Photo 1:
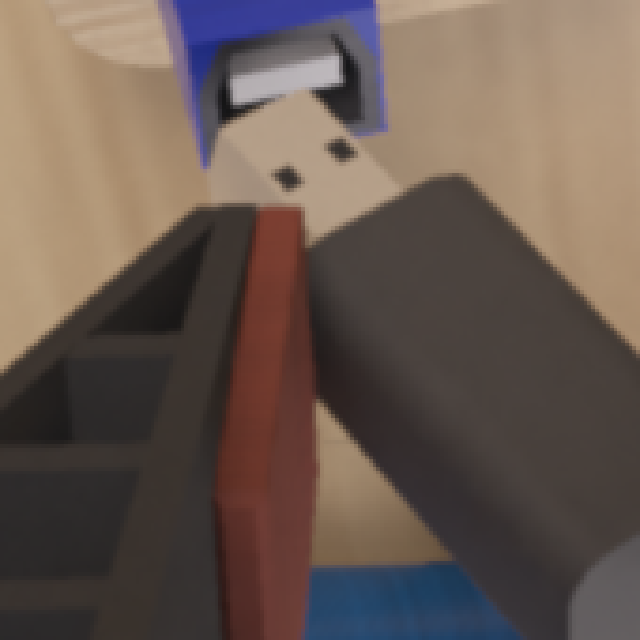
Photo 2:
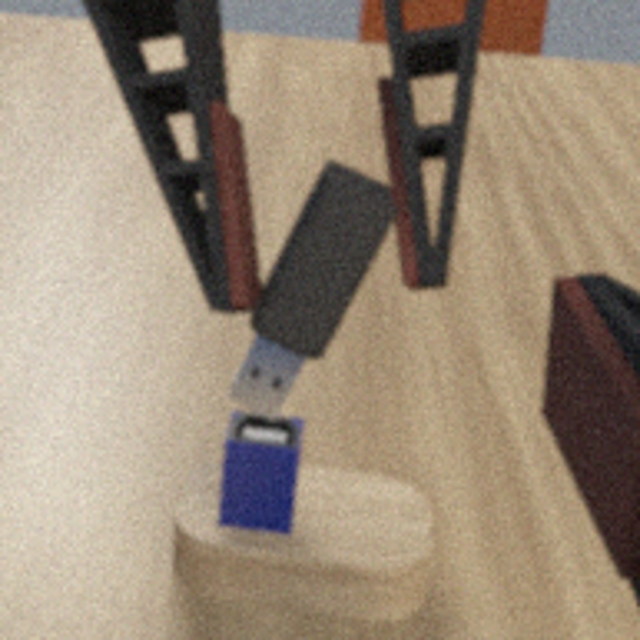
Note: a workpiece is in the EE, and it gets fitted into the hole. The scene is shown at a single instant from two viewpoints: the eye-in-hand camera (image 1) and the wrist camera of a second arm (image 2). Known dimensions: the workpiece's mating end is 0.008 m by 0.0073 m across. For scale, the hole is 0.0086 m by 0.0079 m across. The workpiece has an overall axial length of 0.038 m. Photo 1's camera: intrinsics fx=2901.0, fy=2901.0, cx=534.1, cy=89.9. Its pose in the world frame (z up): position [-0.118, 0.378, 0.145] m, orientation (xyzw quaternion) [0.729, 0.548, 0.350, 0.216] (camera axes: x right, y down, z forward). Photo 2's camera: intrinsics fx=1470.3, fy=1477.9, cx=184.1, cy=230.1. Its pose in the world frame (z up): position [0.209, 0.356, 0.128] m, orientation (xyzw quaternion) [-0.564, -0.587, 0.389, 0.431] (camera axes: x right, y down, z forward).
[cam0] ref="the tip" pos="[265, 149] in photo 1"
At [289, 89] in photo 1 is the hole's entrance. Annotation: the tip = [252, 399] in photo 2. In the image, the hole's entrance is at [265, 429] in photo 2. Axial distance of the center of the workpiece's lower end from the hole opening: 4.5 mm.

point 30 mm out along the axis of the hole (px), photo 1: [414, 493]
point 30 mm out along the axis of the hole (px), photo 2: [282, 243]
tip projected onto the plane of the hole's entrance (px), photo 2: [250, 426]

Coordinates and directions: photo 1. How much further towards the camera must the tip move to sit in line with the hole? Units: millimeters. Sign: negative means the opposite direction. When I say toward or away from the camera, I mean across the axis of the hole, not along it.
-0.6
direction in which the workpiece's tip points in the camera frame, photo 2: [-0.40, 0.85, 0.33]
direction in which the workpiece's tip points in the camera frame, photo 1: [-0.59, -0.57, 0.57]

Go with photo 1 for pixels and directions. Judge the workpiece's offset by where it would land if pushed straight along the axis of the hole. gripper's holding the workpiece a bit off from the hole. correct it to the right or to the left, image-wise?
to the right

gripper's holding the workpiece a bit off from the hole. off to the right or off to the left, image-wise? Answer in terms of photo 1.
to the left
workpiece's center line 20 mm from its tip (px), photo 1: [464, 367]
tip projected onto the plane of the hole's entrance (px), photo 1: [249, 94]
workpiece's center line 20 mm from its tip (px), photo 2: [309, 288]
